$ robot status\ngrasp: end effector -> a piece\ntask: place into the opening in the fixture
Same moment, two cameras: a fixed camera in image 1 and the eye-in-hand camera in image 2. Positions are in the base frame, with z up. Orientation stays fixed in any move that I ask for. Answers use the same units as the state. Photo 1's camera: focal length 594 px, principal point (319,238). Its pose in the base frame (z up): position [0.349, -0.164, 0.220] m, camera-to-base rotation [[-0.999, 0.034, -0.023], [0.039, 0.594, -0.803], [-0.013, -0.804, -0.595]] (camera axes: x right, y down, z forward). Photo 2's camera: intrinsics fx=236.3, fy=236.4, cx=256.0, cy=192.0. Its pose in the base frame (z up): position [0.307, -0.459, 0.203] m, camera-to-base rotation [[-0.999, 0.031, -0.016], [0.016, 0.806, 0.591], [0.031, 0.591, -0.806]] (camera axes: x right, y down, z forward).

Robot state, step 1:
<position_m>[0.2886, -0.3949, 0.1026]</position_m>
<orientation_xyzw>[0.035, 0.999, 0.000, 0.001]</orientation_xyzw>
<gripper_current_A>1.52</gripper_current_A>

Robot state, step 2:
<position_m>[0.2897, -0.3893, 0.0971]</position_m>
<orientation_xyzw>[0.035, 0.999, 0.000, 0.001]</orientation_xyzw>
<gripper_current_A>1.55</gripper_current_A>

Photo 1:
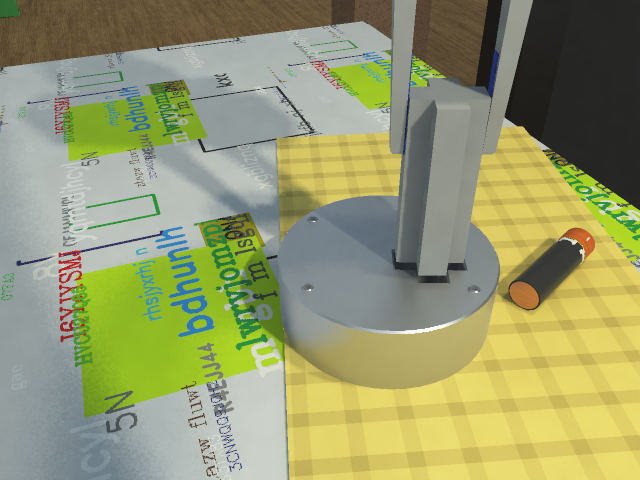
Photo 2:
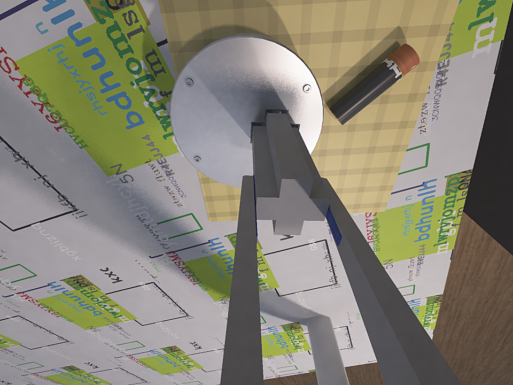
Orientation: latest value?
[0.035, 0.999, 0.000, 0.001]

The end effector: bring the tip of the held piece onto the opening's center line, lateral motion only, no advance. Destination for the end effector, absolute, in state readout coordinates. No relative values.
[0.2893, -0.3892, 0.0971]
